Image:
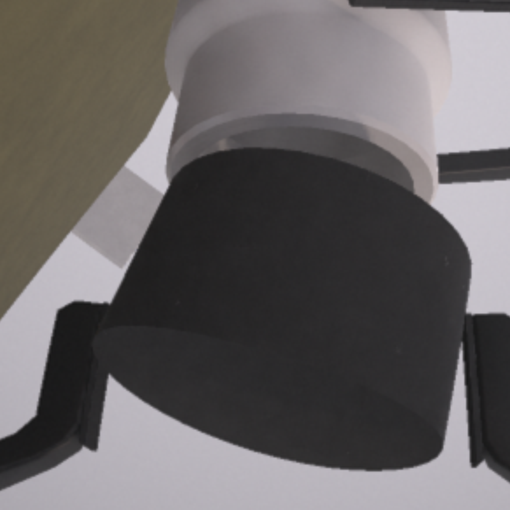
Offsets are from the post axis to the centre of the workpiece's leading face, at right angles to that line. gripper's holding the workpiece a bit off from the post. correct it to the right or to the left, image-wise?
to the left

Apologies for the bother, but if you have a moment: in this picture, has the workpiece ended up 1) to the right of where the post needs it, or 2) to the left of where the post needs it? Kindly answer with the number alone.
1

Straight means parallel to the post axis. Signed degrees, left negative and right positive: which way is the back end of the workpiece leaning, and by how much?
-13.0°

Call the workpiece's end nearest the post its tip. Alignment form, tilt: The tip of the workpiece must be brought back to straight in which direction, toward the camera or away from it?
The tip must be brought back 4.3° toward the camera.
